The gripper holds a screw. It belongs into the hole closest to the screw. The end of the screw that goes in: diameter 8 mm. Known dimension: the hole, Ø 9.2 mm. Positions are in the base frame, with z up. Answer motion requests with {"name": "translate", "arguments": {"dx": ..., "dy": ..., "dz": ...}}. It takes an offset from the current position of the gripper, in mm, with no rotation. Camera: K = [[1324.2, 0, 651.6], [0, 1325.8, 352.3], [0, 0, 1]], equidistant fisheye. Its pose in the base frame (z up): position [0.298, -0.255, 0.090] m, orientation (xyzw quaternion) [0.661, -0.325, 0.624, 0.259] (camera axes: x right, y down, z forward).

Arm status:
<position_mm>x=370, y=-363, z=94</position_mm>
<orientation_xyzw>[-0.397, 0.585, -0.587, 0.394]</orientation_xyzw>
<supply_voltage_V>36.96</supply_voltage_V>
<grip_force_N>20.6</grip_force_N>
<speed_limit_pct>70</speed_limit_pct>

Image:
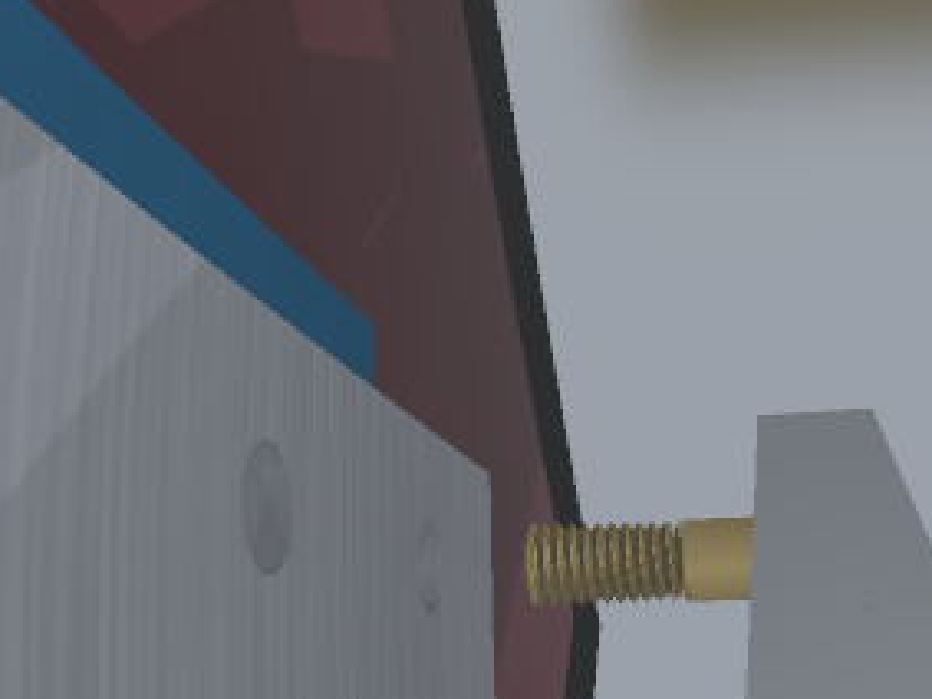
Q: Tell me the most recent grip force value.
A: 20.6 N
